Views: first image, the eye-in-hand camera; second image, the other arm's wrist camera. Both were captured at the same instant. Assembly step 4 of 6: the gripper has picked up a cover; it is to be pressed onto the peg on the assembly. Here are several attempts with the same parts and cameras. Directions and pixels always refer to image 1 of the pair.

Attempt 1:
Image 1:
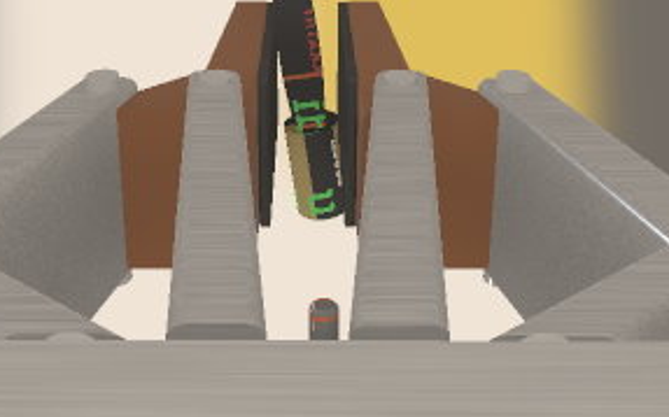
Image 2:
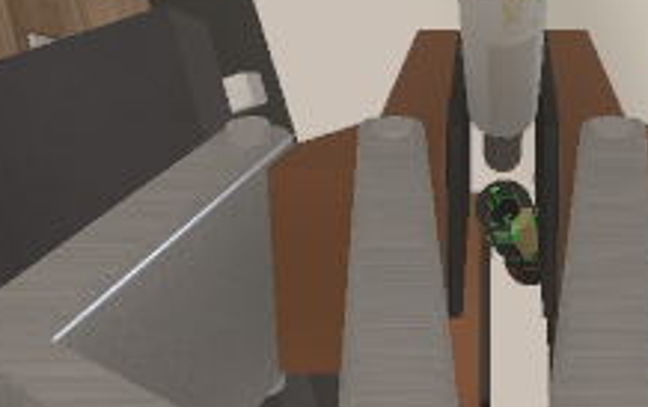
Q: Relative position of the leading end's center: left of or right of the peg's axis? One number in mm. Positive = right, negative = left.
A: -0.1
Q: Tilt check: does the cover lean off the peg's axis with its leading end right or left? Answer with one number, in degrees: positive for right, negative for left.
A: 8
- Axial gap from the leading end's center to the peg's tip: 22.2 mm

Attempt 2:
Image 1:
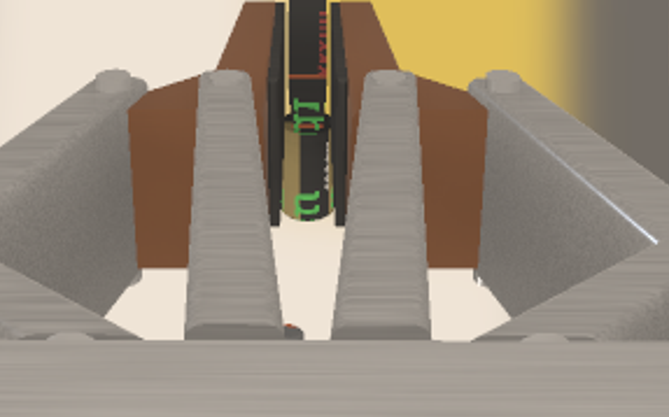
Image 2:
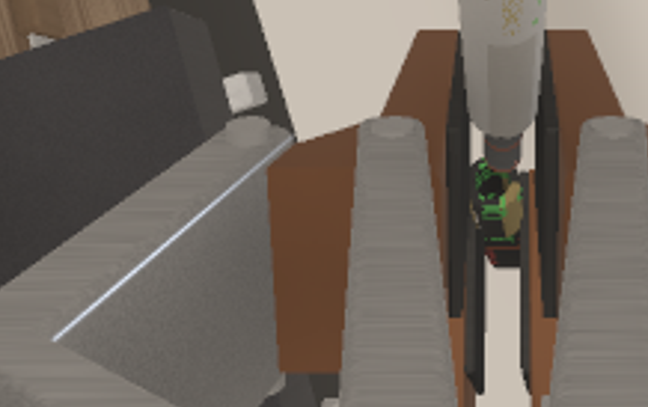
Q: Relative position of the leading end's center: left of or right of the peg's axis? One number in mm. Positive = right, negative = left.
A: 1.7
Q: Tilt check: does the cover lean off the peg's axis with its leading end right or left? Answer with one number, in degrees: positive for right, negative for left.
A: 4
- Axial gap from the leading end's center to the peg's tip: 24.1 mm

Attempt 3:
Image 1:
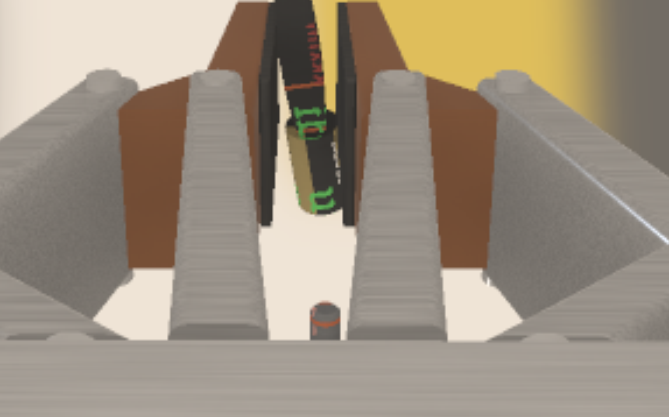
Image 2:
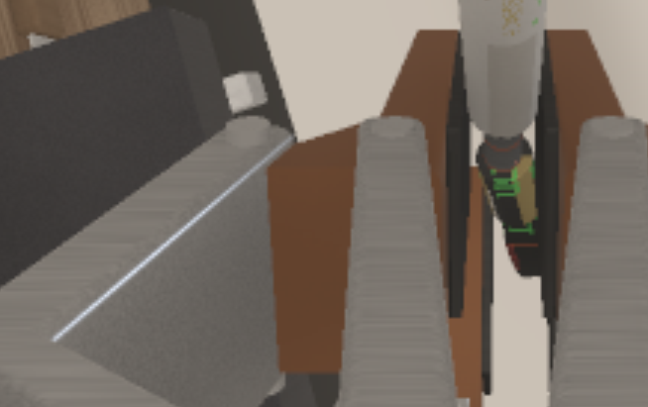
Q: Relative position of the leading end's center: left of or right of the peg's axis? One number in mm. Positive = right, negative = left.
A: -0.4
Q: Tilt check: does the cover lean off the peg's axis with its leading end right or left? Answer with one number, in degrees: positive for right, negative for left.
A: 8
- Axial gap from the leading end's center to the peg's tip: 19.5 mm

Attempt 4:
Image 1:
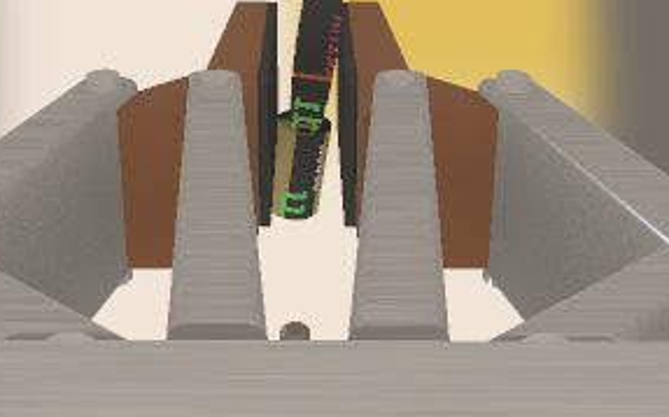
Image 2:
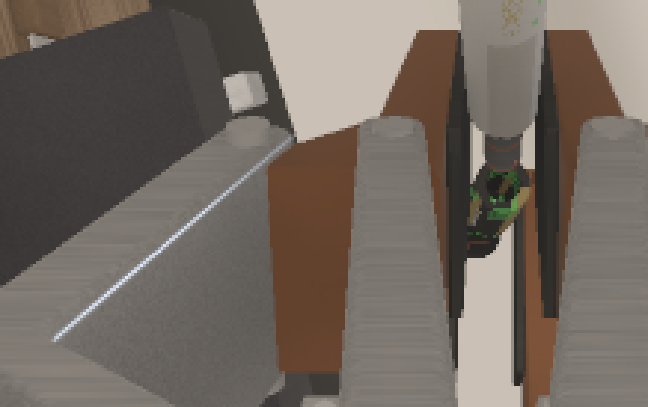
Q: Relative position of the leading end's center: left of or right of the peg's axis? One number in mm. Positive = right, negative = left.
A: -0.1
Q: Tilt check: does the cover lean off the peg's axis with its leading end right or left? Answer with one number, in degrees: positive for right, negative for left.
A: -9
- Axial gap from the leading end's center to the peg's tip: 24.9 mm

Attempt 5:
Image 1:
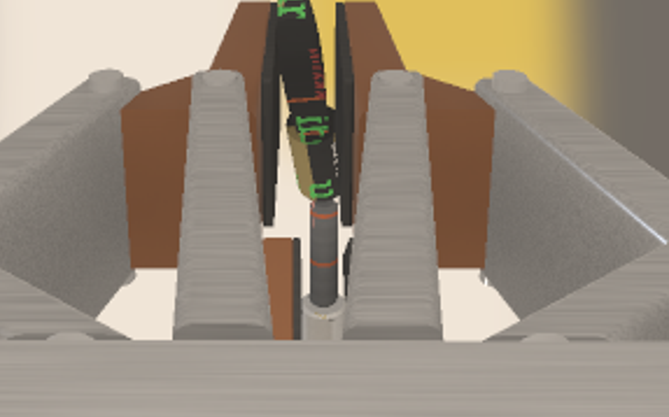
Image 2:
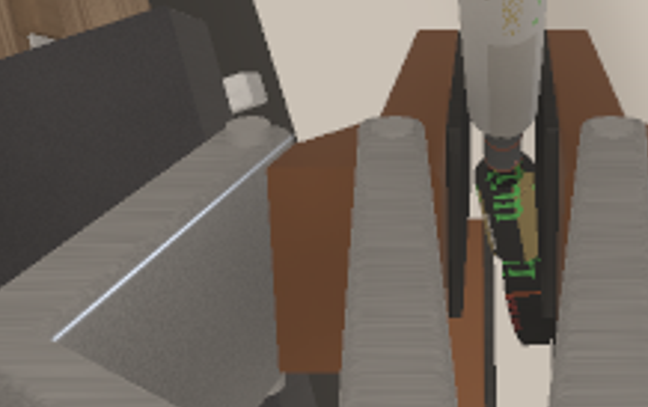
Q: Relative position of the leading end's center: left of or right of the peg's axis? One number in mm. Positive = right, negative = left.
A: -0.3
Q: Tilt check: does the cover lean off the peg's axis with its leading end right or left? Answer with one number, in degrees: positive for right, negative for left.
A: 6
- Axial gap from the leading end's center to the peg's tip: 5.1 mm

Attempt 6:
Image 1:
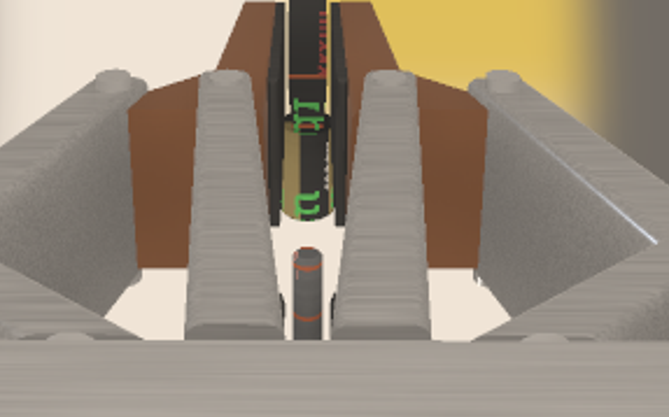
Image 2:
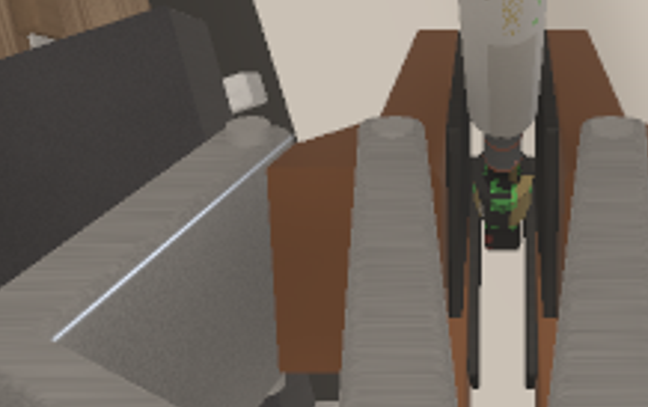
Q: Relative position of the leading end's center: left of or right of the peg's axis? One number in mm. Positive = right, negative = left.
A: 0.0
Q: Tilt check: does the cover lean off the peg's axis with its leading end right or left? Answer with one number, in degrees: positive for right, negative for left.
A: 0
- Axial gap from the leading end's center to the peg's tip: 9.5 mm
